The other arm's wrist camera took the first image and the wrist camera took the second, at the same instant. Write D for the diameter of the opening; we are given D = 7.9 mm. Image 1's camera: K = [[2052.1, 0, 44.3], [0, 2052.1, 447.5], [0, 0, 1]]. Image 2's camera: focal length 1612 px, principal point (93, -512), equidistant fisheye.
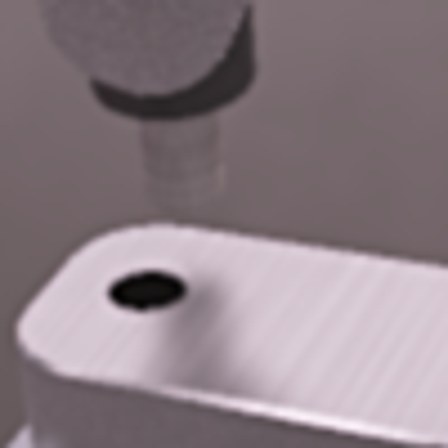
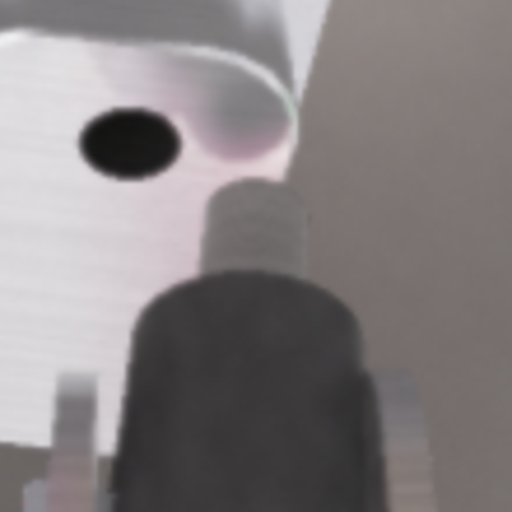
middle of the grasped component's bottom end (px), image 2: (256, 211)
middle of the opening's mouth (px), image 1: (147, 290)
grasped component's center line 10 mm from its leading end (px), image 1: (176, 105)
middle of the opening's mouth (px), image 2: (130, 144)
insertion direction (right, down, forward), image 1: [0.10, 0.81, 0.58]
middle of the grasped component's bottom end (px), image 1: (185, 194)
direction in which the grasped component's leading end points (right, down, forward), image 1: [0.13, 0.75, 0.65]
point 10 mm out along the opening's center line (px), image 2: (128, 239)
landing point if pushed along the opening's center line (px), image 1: (189, 243)
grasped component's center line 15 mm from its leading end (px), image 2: (245, 366)
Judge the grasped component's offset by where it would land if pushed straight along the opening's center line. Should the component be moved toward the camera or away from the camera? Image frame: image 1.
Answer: toward the camera
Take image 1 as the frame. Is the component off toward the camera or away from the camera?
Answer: away from the camera
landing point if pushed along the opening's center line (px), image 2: (252, 161)
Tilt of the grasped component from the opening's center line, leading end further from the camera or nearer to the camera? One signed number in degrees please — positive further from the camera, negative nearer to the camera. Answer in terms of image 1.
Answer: 5
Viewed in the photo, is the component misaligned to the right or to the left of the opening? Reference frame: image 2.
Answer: Right
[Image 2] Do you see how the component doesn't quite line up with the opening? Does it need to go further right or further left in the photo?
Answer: It needs to go further left.
